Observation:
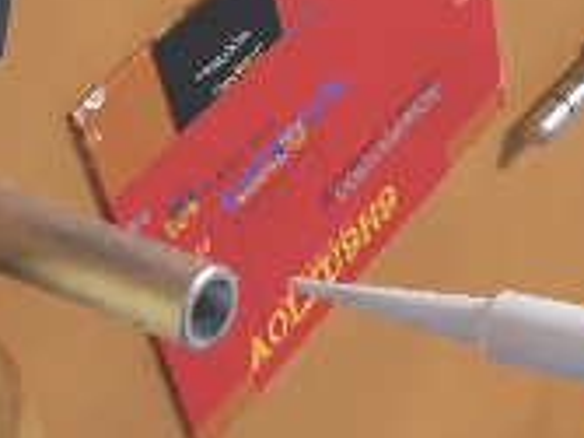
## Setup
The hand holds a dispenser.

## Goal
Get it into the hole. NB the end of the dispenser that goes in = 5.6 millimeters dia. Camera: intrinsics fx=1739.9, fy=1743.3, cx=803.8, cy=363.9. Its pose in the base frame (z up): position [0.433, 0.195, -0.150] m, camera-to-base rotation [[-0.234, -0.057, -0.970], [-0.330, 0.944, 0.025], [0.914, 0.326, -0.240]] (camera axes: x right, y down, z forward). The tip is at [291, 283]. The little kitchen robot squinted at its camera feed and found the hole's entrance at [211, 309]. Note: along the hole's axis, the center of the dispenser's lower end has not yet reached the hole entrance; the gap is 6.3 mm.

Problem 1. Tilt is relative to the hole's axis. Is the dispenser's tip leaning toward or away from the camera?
It's leaning away from the camera.
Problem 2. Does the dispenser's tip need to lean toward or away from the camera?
It needs to lean toward the camera.
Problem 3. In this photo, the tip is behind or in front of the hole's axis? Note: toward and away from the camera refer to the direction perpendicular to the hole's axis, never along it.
behind
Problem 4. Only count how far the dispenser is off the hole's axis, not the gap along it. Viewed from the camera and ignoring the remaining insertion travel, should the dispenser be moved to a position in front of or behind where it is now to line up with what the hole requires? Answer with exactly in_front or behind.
in_front
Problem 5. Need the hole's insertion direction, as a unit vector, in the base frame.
[0.00, 0.00, -1.00]
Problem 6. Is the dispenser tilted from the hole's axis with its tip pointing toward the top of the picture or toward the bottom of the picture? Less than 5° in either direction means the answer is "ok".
down
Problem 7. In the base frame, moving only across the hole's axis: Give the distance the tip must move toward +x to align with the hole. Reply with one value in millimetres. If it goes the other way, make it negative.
4
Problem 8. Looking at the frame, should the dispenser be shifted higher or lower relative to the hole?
Lower
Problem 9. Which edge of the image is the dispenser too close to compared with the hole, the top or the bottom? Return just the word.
top
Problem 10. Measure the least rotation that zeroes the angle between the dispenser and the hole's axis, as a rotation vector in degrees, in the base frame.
[-8, -3, 0]
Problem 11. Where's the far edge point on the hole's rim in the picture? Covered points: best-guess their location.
[229, 315]
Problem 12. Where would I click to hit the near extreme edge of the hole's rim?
[194, 303]
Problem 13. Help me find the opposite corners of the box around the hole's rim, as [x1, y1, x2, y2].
[190, 277, 232, 340]
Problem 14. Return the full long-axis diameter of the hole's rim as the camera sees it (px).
66 px
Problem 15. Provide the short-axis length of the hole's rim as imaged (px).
37 px
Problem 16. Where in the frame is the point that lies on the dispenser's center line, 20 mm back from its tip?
[445, 315]
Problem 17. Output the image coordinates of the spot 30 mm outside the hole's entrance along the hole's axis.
[441, 397]
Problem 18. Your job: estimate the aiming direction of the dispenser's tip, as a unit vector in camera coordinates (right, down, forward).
[-0.94, -0.19, 0.29]
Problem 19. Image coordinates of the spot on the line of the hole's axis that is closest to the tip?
[258, 327]
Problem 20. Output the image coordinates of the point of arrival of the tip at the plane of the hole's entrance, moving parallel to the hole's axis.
[244, 266]
